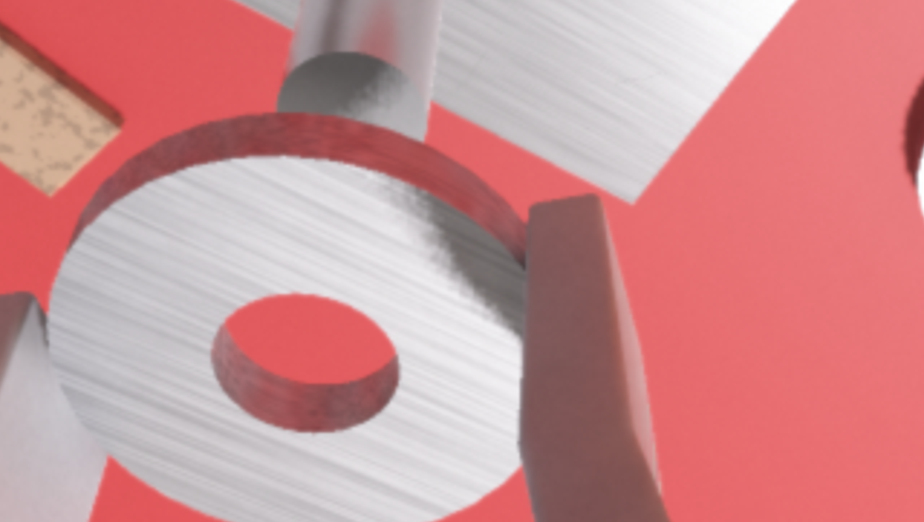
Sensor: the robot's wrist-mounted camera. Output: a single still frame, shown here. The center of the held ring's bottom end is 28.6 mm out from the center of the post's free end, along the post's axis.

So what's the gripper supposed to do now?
It's lined up and straight, so guide it straight on.

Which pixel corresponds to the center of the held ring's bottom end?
[315, 317]

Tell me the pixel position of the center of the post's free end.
[351, 116]

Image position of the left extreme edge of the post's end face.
[276, 101]

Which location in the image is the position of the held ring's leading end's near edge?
[352, 116]

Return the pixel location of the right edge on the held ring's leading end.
[553, 361]

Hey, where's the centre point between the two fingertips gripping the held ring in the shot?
[308, 330]

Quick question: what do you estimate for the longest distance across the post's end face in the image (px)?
153 px

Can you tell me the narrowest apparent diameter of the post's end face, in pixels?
125 px

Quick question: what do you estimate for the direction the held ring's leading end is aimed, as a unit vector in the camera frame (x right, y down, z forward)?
[0.00, -0.68, 0.74]

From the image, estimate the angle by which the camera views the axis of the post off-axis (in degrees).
34°

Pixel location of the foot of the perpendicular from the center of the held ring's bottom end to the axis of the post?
[314, 316]

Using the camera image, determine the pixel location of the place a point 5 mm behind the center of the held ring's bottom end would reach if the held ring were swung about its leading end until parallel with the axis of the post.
[307, 358]

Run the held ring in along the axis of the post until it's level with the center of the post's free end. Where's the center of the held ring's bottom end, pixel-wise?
[352, 117]
